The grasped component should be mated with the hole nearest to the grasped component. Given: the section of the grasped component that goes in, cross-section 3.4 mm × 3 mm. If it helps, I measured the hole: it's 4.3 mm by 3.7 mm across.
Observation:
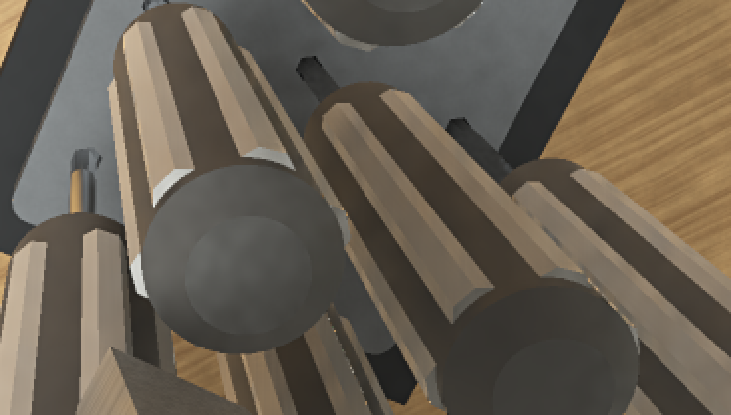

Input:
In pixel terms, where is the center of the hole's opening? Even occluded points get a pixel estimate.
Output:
[88, 159]
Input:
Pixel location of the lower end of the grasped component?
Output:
[83, 159]
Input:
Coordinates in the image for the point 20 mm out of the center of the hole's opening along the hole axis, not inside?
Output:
[90, 200]
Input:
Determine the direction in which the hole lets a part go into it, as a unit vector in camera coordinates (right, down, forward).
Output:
[-0.02, -0.33, 0.94]
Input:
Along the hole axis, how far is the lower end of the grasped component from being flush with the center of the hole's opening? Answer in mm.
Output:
28.3 mm
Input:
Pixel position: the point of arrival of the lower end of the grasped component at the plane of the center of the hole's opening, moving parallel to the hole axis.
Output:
[81, 106]
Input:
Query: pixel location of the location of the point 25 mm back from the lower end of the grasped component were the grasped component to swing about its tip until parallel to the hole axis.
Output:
[85, 220]
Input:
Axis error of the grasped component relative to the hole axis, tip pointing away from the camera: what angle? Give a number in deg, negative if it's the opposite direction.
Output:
0
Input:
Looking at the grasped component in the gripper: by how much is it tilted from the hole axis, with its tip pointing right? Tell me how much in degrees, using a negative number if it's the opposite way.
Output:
1
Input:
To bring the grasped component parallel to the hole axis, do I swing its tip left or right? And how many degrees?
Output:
1° left
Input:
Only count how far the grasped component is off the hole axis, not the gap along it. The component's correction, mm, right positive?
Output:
0.8 mm
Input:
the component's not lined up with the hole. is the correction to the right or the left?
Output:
to the right
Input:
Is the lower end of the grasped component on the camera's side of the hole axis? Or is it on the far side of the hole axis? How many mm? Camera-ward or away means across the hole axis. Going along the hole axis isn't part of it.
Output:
8.6 mm to the camera's side
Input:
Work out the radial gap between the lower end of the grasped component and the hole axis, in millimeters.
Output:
8.6
